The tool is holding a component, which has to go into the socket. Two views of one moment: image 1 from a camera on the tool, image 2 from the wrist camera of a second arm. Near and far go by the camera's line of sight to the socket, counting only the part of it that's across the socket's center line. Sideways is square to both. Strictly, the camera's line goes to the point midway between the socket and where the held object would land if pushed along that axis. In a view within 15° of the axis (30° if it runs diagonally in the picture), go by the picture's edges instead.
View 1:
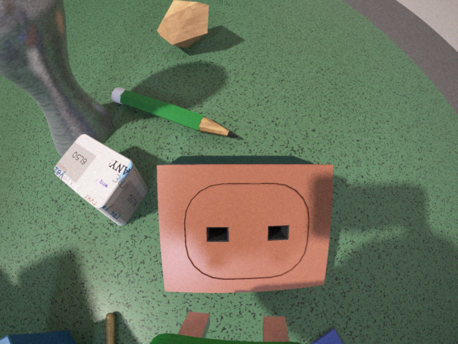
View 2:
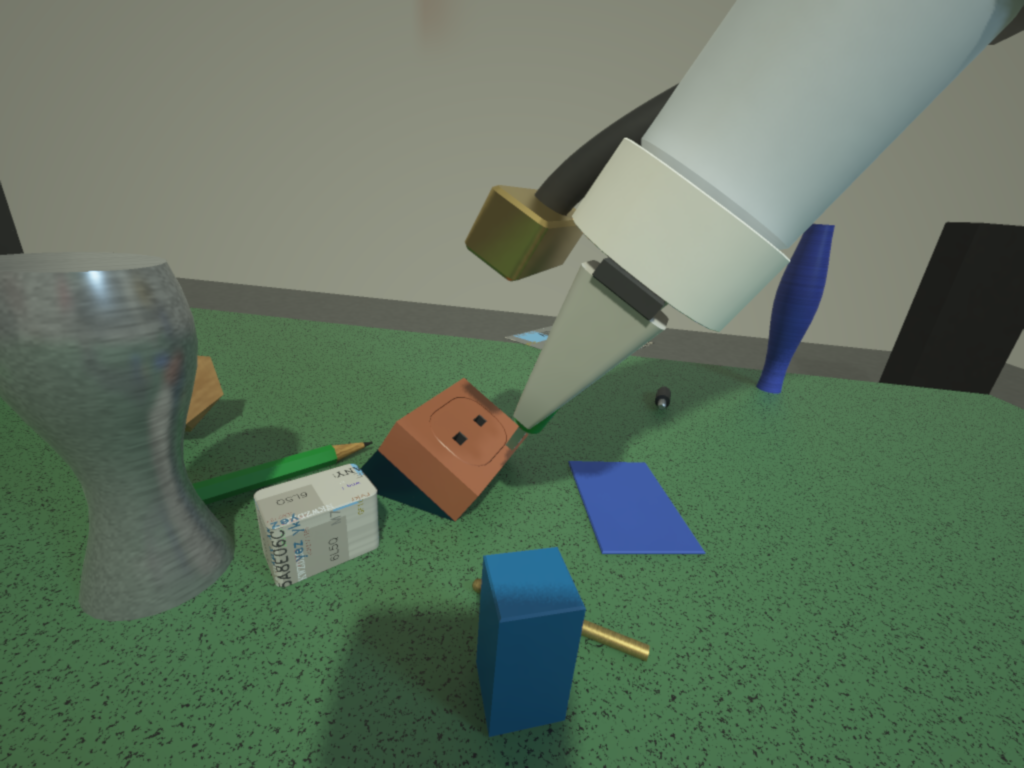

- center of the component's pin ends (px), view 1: [236, 320]
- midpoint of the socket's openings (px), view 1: [248, 234]
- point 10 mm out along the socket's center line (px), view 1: [251, 243]
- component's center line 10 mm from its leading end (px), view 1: [233, 339]
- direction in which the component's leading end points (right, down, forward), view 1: [0.11, 0.01, 0.99]
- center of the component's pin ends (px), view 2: [522, 432]
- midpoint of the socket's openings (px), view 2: [470, 429]
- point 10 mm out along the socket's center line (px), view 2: [480, 416]
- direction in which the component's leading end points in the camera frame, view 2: [-0.44, 0.67, 0.60]
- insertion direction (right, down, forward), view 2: [-0.54, 0.68, 0.49]
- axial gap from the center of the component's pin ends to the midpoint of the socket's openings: 0.0227 m
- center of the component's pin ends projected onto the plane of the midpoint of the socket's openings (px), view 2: [496, 461]
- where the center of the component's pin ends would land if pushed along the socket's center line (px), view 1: [233, 284]
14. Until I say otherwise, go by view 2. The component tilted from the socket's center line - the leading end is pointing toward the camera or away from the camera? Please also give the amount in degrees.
away, 8°
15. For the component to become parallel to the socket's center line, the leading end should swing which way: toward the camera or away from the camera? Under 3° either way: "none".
toward
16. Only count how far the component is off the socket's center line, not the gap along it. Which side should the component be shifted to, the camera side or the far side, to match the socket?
The far side, 6.6 mm.
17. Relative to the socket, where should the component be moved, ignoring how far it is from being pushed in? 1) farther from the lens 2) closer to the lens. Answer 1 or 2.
1
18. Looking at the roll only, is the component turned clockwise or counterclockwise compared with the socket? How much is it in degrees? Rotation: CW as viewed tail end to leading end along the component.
clockwise, 1°
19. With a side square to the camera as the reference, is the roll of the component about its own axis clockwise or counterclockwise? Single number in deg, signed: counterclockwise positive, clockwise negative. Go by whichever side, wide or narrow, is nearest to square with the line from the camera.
-3
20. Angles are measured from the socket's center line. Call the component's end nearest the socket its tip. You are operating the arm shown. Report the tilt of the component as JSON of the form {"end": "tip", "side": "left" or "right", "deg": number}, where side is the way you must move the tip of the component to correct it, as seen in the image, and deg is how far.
{"end": "tip", "side": "left", "deg": 4}
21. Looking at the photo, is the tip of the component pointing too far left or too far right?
It's pointing too far right.
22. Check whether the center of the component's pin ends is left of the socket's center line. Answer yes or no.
no
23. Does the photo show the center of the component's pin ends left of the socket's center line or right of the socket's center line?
right
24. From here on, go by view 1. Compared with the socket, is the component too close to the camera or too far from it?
Too far
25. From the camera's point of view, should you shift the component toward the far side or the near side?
The near side
